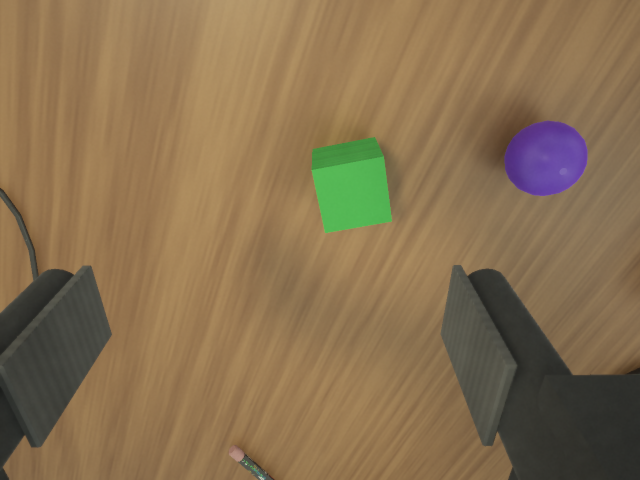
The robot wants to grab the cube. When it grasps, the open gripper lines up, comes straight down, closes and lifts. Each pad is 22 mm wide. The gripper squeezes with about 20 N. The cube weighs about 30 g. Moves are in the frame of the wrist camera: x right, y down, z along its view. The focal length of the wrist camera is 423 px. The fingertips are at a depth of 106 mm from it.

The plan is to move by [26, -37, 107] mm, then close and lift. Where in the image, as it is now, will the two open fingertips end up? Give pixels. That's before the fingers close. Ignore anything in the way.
[264, 196] and [434, 196]

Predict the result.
It's held firmly, and lifts cleanly.

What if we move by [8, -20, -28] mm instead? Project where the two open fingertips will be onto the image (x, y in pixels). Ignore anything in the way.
[68, 215] and [532, 215]

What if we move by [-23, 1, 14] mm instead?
[46, 299] and [350, 298]

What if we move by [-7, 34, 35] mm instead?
[135, 389] and [393, 388]

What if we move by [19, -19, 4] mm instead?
[185, 224] and [515, 224]
